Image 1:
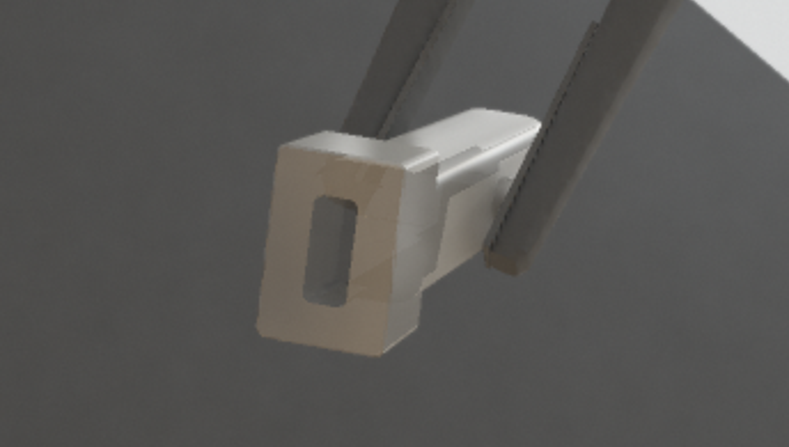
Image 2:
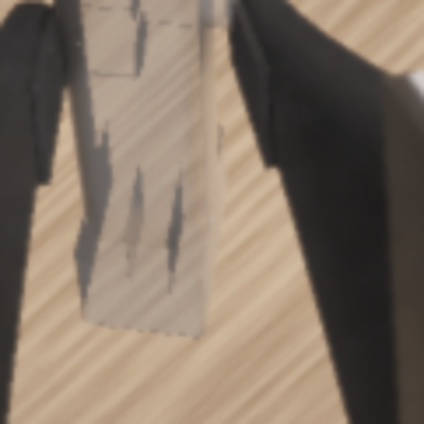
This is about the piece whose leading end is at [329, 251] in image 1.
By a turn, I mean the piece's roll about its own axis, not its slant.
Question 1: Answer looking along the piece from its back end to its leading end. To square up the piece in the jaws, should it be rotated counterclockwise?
yes
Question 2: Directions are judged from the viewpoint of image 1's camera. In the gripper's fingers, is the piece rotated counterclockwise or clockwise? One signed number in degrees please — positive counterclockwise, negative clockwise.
13
